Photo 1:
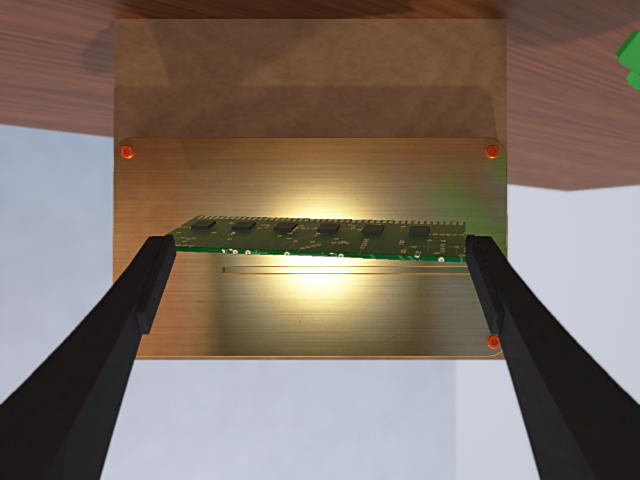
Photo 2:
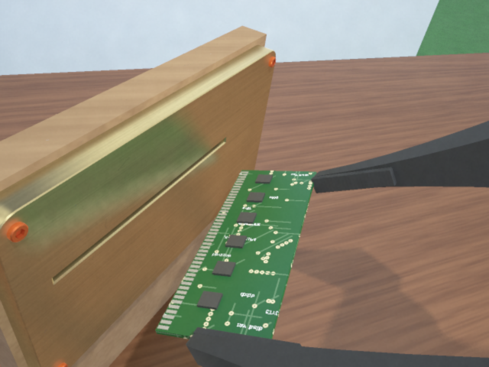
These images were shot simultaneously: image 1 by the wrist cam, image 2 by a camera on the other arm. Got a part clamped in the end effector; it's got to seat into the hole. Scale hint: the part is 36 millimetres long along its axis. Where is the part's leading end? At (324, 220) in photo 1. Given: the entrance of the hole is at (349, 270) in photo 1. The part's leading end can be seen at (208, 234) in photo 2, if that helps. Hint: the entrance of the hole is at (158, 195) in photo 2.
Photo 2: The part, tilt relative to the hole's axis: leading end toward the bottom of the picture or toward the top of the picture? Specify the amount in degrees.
22° down

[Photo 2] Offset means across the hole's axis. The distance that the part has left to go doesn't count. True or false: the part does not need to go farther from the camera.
True
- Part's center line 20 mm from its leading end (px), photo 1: (310, 237)
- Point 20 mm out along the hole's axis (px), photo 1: (352, 271)
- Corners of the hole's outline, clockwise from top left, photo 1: (227, 267), (471, 267), (471, 273), (227, 273)
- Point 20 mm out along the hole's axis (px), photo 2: (203, 219)
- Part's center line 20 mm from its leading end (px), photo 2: (256, 237)
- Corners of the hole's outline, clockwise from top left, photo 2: (58, 274), (223, 139), (223, 144), (59, 278)
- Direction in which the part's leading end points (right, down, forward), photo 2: [-0.95, -0.03, 0.32]
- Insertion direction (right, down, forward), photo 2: [-0.86, -0.41, 0.31]
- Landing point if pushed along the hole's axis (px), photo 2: (172, 214)
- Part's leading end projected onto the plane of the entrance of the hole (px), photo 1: (324, 223)
